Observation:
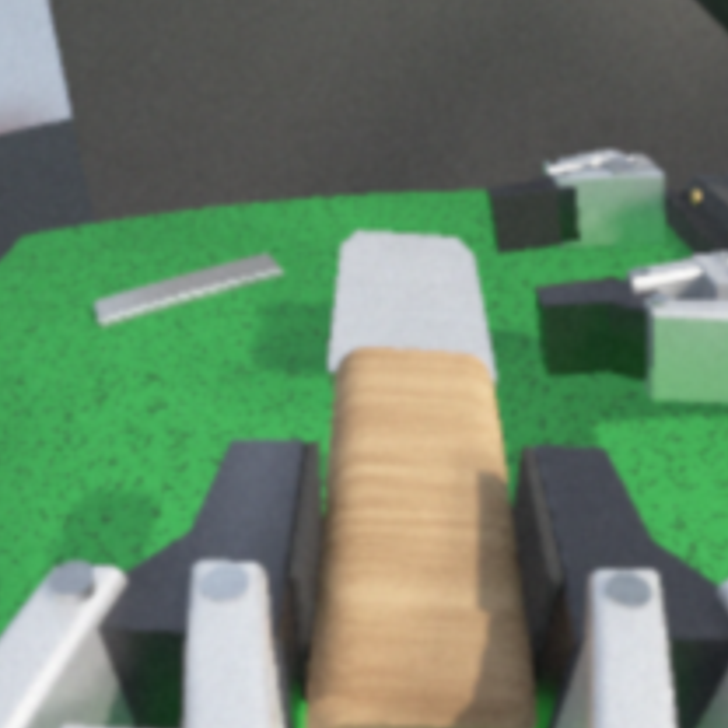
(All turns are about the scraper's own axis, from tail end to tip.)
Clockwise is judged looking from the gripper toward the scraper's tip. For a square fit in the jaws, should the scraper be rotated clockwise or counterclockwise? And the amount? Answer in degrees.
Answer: Counterclockwise, 3°
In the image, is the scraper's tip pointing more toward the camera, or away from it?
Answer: Away
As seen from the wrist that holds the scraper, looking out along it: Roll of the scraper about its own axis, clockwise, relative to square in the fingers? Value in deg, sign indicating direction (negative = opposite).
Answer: +3
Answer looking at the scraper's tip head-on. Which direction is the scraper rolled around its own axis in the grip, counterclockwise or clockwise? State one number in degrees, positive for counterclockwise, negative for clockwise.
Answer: +3
